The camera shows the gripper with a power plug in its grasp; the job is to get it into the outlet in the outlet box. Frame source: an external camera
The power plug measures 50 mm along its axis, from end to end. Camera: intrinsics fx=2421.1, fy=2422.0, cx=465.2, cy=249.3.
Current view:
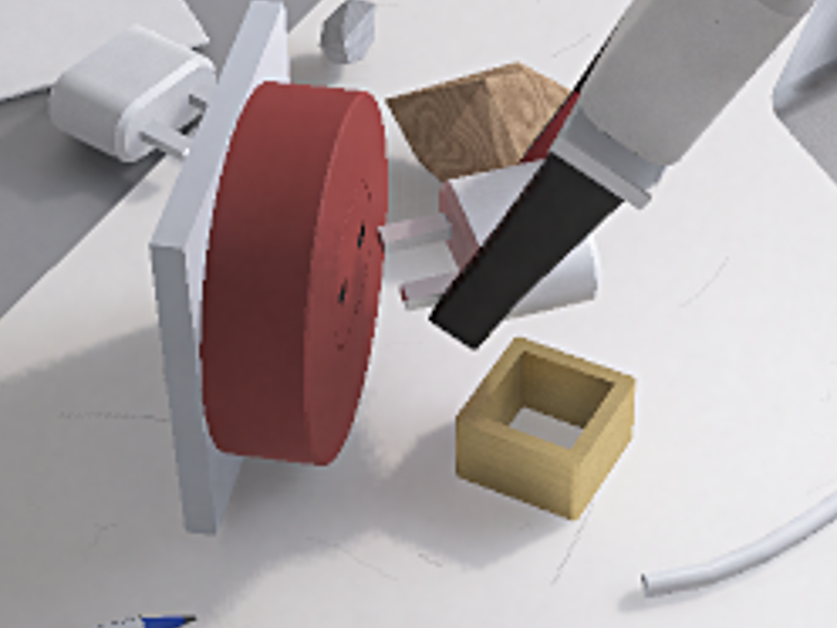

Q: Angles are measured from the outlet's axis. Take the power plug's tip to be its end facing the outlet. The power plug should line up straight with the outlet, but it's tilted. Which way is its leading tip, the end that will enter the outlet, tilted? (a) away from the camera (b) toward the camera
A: b
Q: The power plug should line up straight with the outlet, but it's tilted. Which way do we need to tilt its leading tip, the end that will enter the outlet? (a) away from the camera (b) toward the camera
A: a
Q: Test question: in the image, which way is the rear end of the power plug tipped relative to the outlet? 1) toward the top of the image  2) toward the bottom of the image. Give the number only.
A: 1
